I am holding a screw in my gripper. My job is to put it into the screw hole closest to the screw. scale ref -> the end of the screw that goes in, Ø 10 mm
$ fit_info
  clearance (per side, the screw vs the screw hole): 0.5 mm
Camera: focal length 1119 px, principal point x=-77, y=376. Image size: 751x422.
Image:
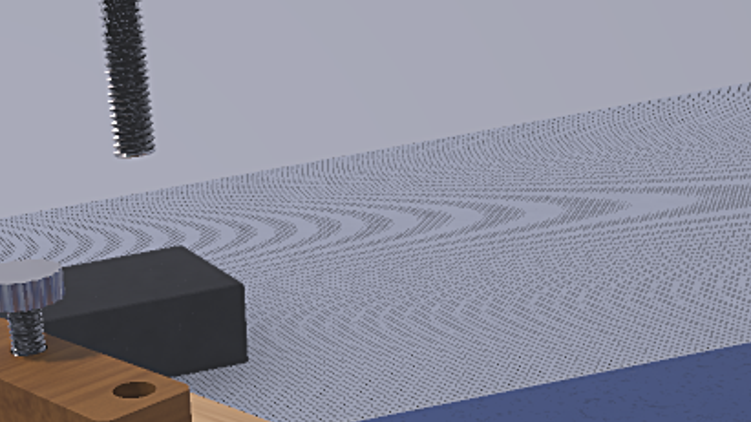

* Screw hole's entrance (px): x=134, y=389
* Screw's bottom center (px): x=135, y=153
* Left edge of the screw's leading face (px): x=114, y=156
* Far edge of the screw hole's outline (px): x=133, y=381
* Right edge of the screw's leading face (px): x=155, y=150
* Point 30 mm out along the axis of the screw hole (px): x=123, y=275
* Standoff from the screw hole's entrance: 58.9 mm
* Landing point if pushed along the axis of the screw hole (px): x=154, y=386
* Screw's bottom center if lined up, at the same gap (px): x=113, y=157
